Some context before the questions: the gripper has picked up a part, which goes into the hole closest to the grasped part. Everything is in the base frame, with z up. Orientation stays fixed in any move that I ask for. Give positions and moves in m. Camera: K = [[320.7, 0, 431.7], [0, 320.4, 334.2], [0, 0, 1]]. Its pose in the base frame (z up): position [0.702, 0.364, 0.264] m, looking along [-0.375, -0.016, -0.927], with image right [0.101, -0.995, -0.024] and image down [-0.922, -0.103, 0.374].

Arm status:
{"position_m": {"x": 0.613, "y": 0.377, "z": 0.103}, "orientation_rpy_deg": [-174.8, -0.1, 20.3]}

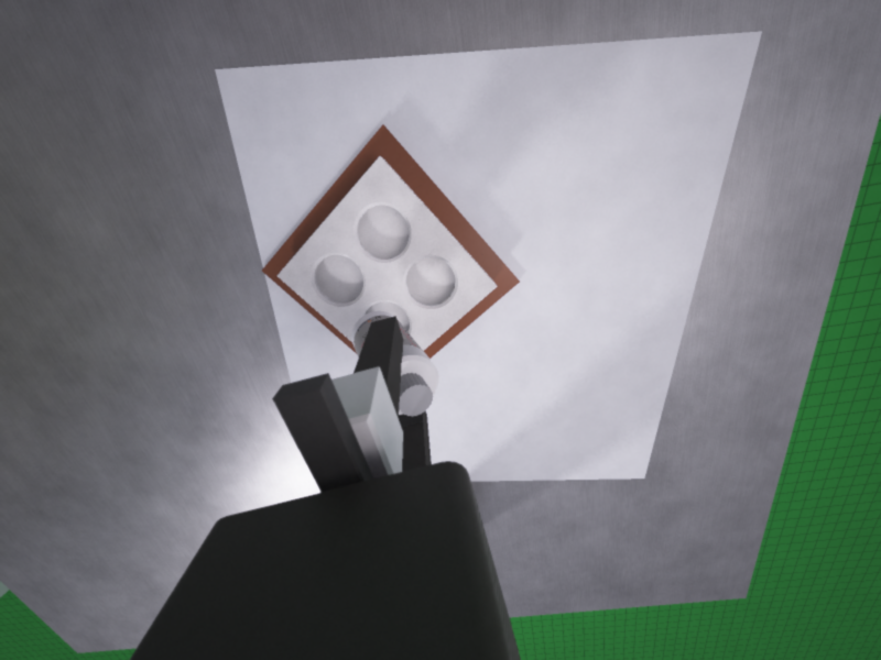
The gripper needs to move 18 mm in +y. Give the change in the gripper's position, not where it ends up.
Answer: {"x": 0.000, "y": 0.018, "z": 0.000}

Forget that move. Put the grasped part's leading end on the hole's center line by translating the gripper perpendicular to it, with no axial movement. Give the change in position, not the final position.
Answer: {"x": -0.004, "y": -0.002, "z": 0.000}

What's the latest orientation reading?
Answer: [-174.8, -0.1, 20.3]
